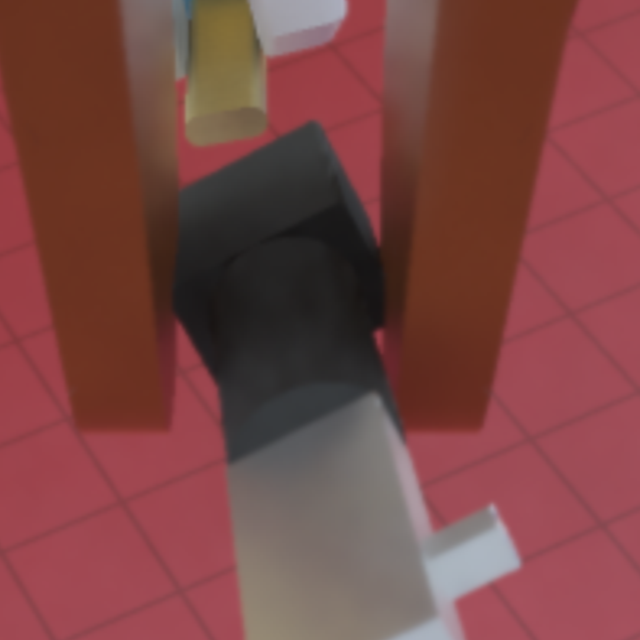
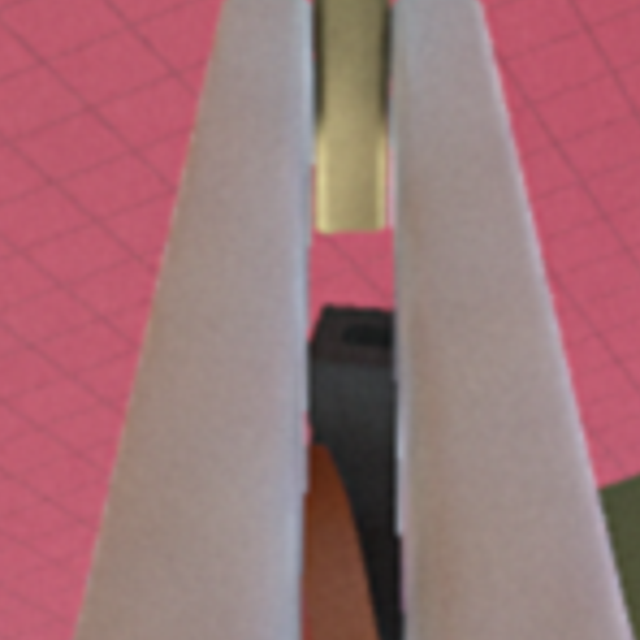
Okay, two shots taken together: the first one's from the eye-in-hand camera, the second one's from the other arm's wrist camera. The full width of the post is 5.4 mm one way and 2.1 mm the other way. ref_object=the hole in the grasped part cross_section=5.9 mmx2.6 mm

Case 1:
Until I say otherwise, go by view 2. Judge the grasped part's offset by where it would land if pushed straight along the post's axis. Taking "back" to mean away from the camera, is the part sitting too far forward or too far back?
too far back
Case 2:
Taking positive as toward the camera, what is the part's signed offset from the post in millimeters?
-1 mm
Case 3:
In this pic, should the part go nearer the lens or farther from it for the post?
Nearer
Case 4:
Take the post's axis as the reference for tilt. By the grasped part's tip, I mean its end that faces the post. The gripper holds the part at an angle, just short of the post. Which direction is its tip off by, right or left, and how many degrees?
Left, 4.9 degrees
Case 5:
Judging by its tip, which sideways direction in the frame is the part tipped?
Left
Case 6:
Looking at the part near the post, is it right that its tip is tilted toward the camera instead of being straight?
No
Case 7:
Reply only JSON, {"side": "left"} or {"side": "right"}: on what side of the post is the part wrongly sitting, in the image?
{"side": "right"}
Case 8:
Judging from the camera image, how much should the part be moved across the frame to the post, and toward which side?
2 mm toward the left
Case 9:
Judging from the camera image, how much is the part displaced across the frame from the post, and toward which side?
2 mm toward the right
